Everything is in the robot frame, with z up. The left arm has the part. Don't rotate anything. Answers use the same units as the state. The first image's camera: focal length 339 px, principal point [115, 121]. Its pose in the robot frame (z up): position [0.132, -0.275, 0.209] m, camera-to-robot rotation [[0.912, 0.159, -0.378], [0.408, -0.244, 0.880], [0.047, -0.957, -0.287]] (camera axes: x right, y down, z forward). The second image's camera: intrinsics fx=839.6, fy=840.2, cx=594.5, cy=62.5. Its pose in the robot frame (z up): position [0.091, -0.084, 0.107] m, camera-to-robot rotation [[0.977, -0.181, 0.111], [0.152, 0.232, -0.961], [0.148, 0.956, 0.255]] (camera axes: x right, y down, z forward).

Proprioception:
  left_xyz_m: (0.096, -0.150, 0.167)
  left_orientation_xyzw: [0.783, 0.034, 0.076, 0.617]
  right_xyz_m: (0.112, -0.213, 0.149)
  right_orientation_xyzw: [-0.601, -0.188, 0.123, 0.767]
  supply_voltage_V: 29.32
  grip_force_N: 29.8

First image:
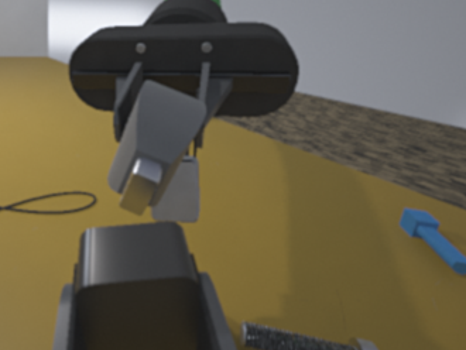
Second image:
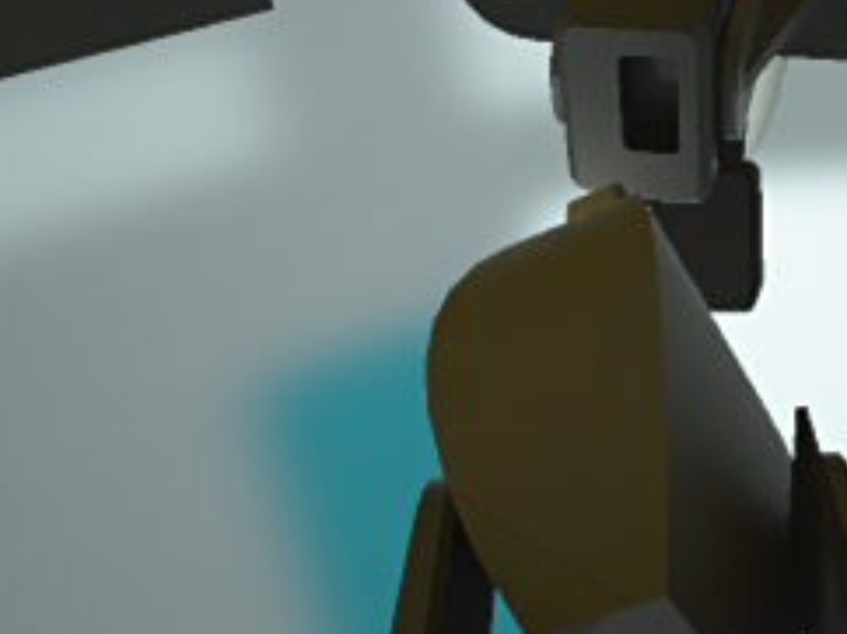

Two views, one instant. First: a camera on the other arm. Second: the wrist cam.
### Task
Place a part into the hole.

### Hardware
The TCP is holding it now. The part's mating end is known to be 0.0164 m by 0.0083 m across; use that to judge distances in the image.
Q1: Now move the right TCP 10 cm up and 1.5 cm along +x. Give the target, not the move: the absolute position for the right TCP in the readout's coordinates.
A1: (0.127, -0.213, 0.249)

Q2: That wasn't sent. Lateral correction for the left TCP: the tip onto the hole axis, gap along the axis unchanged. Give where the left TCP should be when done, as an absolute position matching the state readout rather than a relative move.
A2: (0.096, -0.149, 0.161)

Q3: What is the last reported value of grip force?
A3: 29.8 N
